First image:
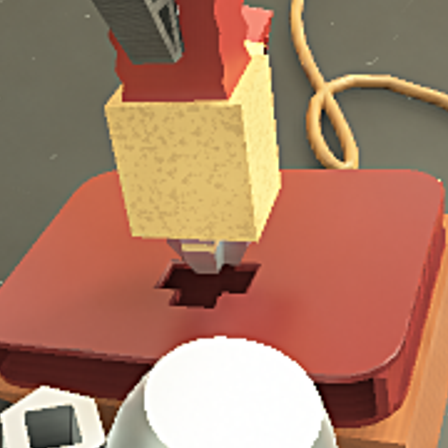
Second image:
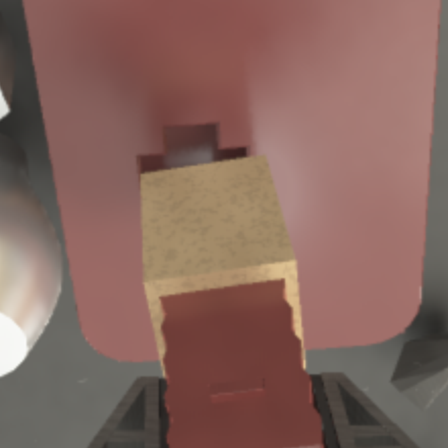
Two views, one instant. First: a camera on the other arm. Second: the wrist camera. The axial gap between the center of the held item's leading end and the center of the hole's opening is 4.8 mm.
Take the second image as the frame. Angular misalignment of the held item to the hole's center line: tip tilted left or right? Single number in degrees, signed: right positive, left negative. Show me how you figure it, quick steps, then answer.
Tip at [206, 192]
50 mm back along its center line: [228, 333]
If it were straight, that would be at [221, 322]
The difference has a component of 6.2 px right
At about 5.32 px/mm, that's 6.2 / 5.32 = 1.2 mm
Its rear end leans asin(1.2 / 50) = 1° that way, so its tip points left
=> -1

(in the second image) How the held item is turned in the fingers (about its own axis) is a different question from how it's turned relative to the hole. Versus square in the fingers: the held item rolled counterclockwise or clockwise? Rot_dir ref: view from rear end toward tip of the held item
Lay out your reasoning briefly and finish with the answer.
Across its tip, its midline runs from [174, 197] to [239, 187]
Square in the fingers, that would run from [174, 194] to [239, 191]
So it's rolled about 7° counterclockwise
=> counterclockwise

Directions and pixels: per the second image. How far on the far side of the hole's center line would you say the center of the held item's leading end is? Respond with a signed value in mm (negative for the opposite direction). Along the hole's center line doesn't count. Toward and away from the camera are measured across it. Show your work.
The second image: tip at [206, 192], hole at [194, 175]
The first image: tip at [214, 256], hole at [207, 275]
Let g be the gap along the axis, d the offset away from the second image's camera, and s the offset to the right in the second image
s ≈ 2.5 mm
In the second image it looks 4.3 mm out along the axis: 0.47 g + 0.88 d - 0.01 s = 4.3
In the first image it looks 4.6 mm out along the axis: 0.81 g - 0.26 d + 0.52 s = 4.6
Solving: g = 4.8 mm, d = 2.3 mm
=> 2.3

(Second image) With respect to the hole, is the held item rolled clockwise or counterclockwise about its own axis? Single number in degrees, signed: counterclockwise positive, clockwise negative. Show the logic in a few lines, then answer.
Across its tip, its midline runs from [174, 197] to [239, 187]
Matched to the hole, that would run from [174, 195] to [239, 189]
So it's rolled about 4° counterclockwise
=> 4

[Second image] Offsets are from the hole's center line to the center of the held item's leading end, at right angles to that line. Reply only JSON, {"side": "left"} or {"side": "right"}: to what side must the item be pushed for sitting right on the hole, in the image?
{"side": "left"}

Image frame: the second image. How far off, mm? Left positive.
-2.5 mm

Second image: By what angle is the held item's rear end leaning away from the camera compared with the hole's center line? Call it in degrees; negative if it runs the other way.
3

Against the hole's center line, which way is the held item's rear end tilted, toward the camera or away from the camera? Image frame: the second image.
away
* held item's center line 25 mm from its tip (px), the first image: [202, 178]
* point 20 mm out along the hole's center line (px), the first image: [192, 216]
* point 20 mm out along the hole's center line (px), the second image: [198, 217]
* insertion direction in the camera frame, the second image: [0.01, -0.48, 0.87]
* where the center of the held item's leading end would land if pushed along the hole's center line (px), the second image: [205, 182]
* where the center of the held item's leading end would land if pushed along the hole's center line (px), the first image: [217, 270]
